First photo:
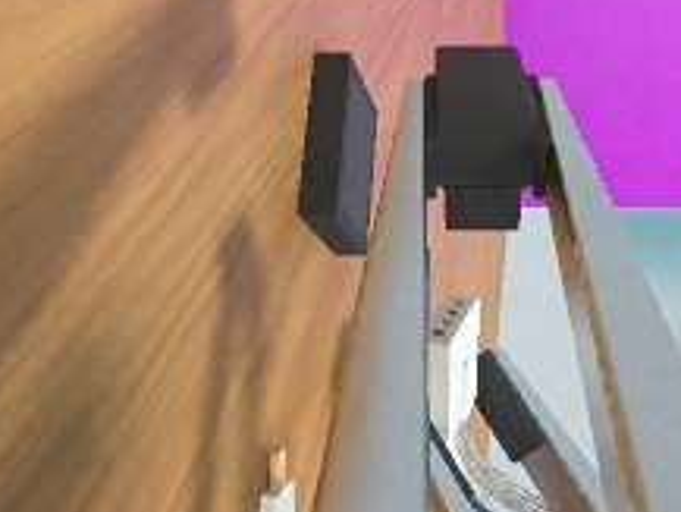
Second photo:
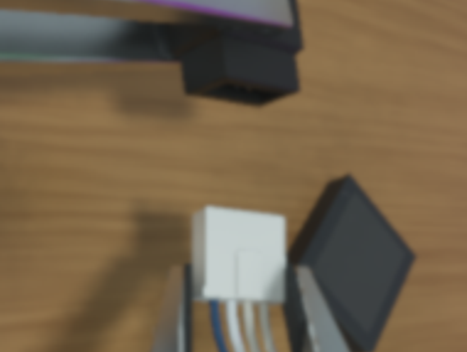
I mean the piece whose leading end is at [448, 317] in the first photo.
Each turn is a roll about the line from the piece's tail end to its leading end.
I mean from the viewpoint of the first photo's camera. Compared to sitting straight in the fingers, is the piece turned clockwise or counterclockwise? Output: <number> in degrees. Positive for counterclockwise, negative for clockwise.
25
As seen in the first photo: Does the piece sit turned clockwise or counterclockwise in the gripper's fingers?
Counterclockwise
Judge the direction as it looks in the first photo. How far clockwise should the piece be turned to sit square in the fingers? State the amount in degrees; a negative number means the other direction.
25
